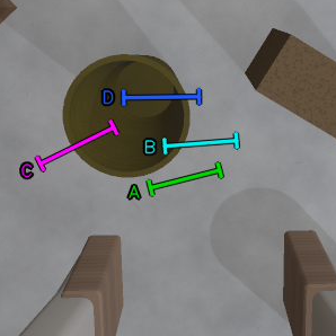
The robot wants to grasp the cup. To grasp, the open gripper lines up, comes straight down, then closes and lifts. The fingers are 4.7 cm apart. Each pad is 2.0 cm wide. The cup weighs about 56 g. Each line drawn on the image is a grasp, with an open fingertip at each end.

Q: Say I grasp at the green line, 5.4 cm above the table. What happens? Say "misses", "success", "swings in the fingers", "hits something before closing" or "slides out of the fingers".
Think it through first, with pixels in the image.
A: Open fingertips: (150, 187) and (219, 170)
Way in: clear.
Between the pads: nothing. They close 1.0 cm to the side of it.
Answer: misses
